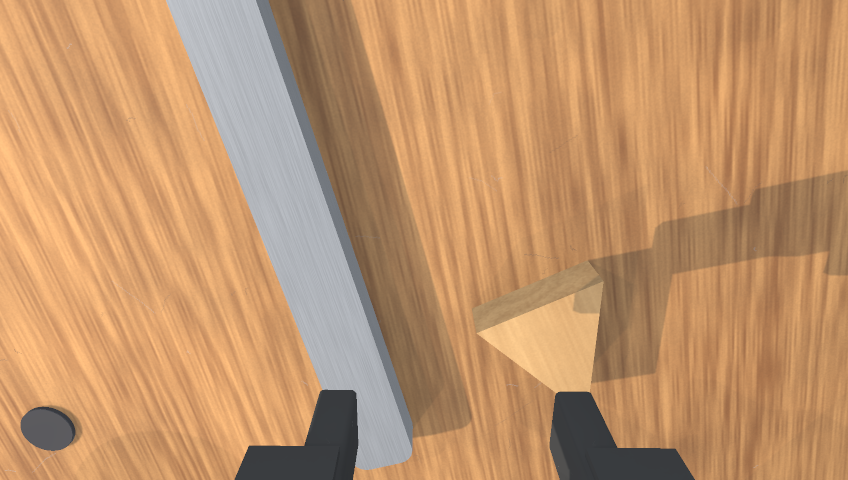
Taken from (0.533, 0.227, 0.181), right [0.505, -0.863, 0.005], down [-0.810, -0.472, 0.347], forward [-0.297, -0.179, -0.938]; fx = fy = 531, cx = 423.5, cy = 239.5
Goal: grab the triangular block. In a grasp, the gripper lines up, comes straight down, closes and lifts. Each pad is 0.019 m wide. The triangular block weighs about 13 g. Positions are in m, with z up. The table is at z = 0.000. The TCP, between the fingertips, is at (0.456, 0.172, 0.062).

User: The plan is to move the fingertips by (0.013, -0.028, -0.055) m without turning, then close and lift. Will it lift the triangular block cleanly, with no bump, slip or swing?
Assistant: Yes

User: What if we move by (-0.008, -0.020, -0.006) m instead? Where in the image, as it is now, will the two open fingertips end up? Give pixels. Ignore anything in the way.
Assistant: (408, 450) and (586, 451)

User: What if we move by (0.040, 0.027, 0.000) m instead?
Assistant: (337, 250) and (554, 252)

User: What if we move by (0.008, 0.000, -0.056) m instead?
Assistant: (385, 298) and (527, 299)

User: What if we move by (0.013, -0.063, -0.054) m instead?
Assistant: (537, 366) and (674, 367)

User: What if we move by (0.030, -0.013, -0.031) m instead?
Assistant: (450, 299) and (615, 300)

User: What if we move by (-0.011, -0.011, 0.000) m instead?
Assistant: (373, 460) and (558, 461)

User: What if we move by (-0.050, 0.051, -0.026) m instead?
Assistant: (157, 406) and (316, 408)

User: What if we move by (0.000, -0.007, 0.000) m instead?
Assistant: (381, 426) and (572, 427)
